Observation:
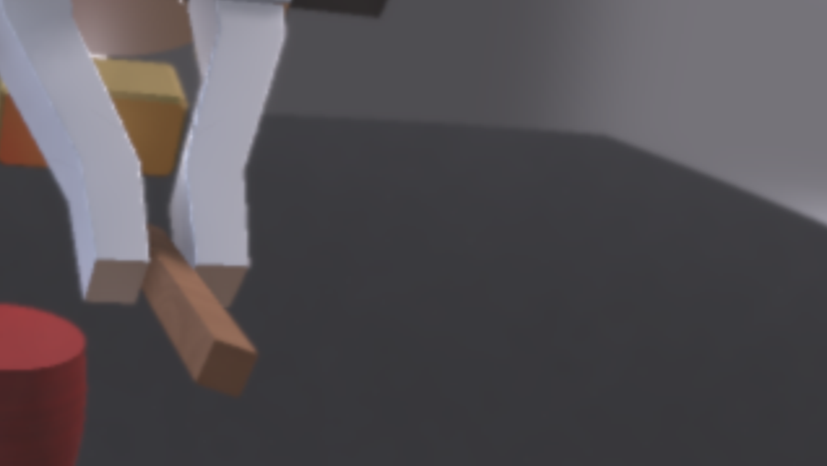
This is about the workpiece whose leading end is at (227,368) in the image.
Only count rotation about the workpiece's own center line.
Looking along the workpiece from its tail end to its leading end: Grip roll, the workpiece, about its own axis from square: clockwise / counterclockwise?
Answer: counterclockwise
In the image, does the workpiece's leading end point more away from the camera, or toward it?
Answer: toward
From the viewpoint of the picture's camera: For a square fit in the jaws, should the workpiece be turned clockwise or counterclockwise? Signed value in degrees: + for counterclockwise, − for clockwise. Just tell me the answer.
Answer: 17
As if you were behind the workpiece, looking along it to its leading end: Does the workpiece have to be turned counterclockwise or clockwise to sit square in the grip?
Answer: clockwise
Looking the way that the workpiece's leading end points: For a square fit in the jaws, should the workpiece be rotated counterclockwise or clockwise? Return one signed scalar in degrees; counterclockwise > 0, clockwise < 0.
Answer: -17
